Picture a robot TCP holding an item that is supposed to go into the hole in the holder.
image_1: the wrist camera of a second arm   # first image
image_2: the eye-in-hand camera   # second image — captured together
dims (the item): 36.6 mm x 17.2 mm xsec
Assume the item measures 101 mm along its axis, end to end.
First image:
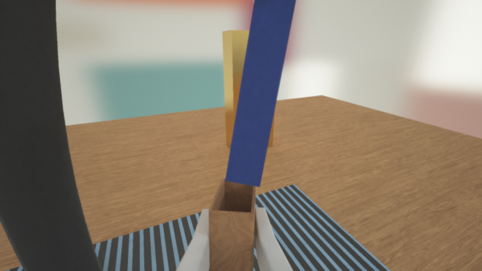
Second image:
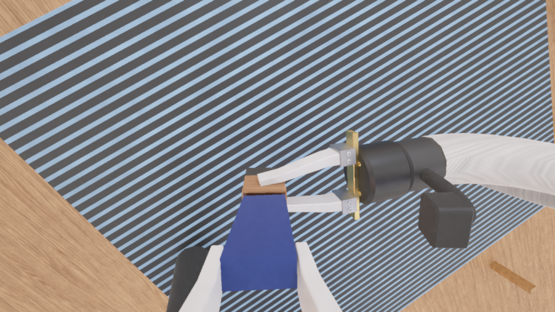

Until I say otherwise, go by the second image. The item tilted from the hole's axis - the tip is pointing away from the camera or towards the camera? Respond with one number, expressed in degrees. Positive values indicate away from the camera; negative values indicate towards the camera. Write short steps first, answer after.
If it were straight, the item would be seen about 27° from end-on
It's seen about 19° from end-on
Its tail end leans 27 - 19 = 8° towards the camera, so its tip points away from the camera
Final answer: 8
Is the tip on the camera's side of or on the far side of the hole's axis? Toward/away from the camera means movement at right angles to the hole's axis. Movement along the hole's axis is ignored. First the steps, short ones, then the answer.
The second image: tip at [264, 204], hole at [264, 202]
The first image: tip at [244, 171], hole at [235, 193]
Let g be the gap along the axis, d the offset away from the second image's camera, and s the offset to the right in the second image
s ≈ 0.0 mm
In the second image it looks 2.0 mm out along the axis: 0.45 g + 0.89 d = 2.0
In the first image it looks 12.0 mm out along the axis: 0.89 g + 0.05 d - 0.45 s = 12.0
Solving: g = 13.7 mm, d = -4.7 mm
Final answer: camera's side
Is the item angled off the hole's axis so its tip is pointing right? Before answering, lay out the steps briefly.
Tip at [264, 204]
50 mm back along its center line: [262, 228]
If it were straight, that would be at [265, 238]
The difference has a component of 2.4 px left
At about 1.46 px/mm, that's 2.4 / 1.46 = 1.6 mm
Its tail end leans asin(1.6 / 50) = 2° that way, so its tip points right
Final answer: yes
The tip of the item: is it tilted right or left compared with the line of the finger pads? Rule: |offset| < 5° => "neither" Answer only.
neither
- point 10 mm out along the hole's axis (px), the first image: [235, 177]
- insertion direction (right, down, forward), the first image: [-0.01, 0.98, 0.20]
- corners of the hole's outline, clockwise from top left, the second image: [243, 193], [285, 192], [284, 211], [244, 212]
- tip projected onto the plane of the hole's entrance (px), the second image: [264, 197]
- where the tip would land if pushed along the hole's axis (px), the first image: [243, 193]
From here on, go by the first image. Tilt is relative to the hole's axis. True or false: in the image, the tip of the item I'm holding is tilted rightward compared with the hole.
False
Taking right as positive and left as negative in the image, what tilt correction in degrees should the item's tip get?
9°
